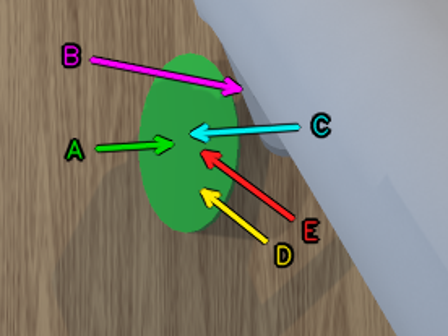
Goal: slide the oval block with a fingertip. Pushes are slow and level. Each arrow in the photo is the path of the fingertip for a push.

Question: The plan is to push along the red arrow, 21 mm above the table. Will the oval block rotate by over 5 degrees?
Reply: No
